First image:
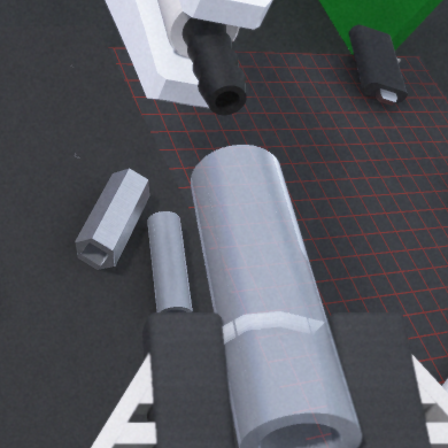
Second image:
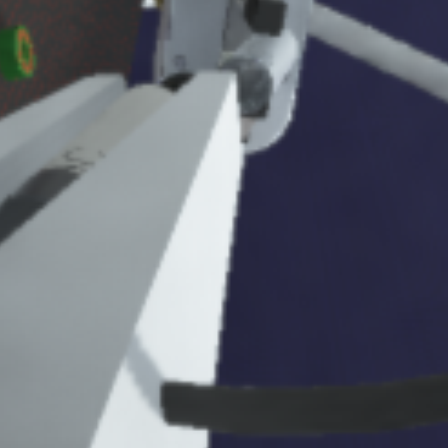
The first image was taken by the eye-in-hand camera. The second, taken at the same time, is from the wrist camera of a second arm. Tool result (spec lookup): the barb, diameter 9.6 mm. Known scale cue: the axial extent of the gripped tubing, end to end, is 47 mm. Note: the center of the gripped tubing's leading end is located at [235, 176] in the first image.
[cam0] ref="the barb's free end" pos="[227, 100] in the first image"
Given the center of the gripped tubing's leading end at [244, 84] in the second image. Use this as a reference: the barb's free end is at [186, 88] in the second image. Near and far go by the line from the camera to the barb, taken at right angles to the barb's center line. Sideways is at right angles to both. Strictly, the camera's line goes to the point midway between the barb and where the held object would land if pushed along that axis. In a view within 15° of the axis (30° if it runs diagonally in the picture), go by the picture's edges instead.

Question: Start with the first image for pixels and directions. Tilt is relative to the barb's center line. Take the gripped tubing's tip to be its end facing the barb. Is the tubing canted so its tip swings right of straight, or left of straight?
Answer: Right
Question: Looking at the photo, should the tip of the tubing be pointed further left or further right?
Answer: It should be pointed further left.
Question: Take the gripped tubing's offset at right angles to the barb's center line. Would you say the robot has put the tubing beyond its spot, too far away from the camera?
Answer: No
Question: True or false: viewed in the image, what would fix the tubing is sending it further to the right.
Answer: True
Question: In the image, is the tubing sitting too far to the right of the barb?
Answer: No
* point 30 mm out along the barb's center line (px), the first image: [264, 210]
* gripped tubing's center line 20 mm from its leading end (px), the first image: [258, 271]
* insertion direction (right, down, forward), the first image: [-0.05, -0.69, 0.73]
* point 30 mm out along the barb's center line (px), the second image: [218, 54]
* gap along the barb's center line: 0.0295 m
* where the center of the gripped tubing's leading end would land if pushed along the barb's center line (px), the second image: [217, 122]
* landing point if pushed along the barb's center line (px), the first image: [201, 69]
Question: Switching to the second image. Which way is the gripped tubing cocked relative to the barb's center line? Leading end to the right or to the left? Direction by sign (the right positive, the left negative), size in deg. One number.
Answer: 0.6
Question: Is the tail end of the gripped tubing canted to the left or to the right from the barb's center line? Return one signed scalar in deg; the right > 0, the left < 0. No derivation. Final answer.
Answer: -0.6
